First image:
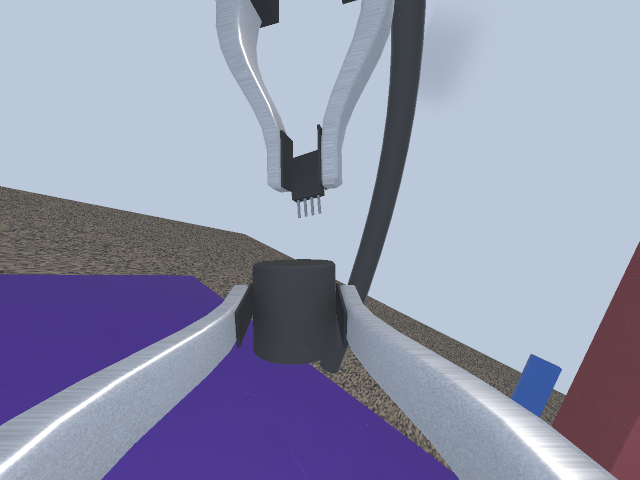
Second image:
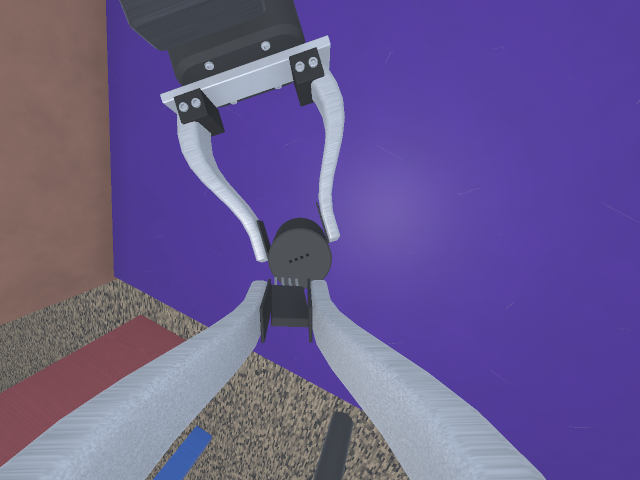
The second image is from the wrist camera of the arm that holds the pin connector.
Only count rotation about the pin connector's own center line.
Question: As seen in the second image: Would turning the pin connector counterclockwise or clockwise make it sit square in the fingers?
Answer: Counterclockwise
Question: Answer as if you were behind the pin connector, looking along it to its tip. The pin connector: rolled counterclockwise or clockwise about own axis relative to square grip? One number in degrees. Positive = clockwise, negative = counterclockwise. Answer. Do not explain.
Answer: 10
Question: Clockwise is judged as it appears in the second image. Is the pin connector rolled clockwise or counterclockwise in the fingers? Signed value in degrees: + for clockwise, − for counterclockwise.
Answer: 10
